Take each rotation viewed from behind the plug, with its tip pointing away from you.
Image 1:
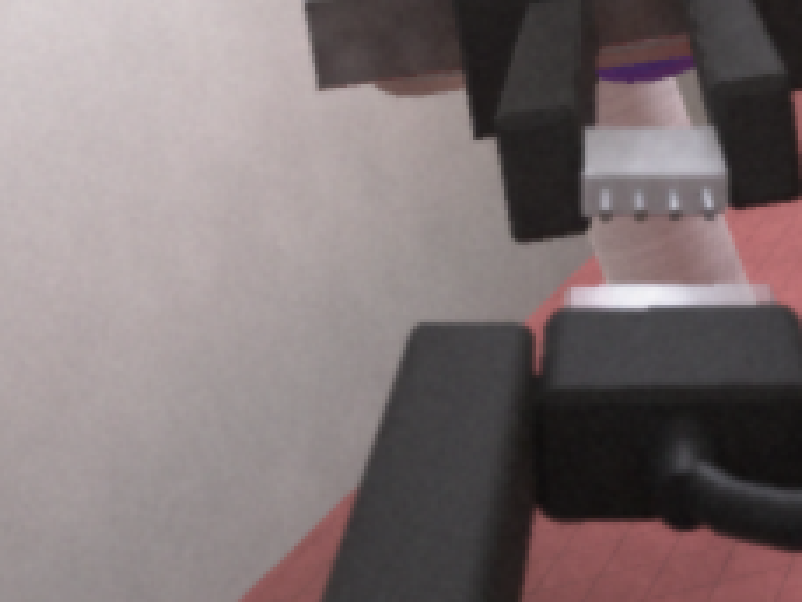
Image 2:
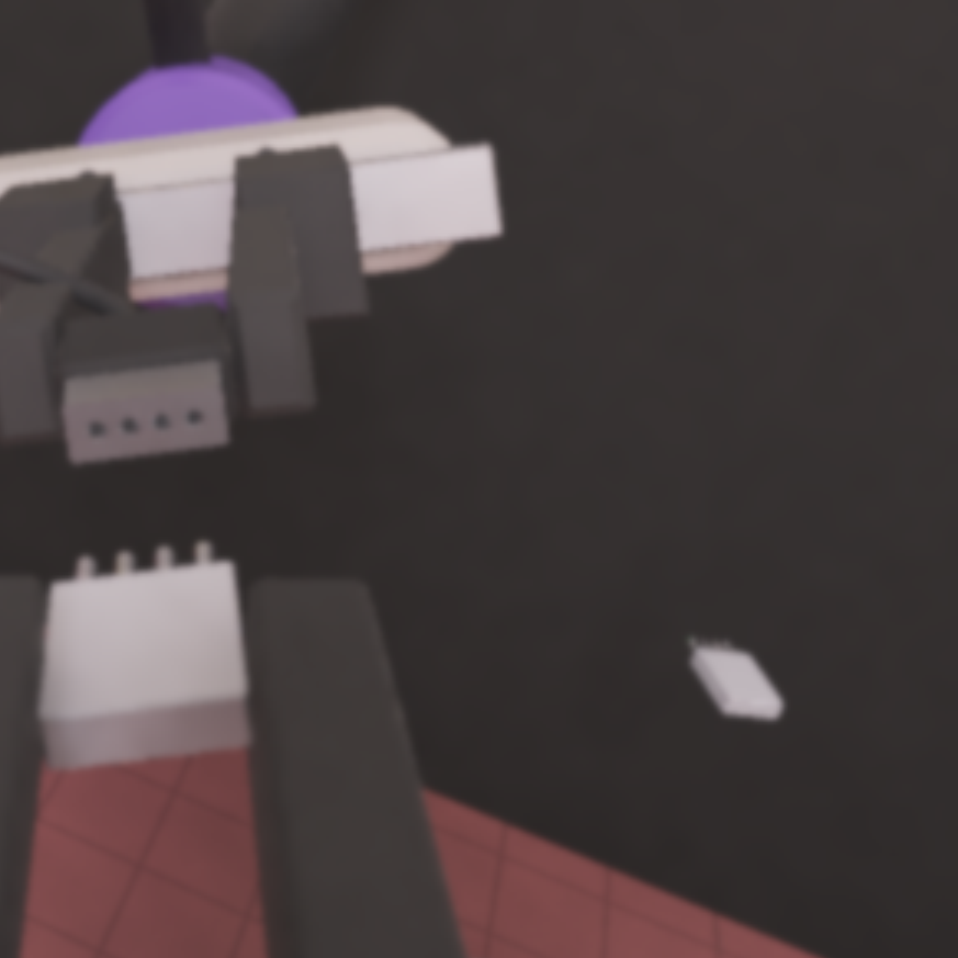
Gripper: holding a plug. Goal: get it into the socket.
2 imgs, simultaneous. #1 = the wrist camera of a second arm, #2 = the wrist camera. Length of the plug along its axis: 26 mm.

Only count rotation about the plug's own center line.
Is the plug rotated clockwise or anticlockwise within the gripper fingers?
anticlockwise
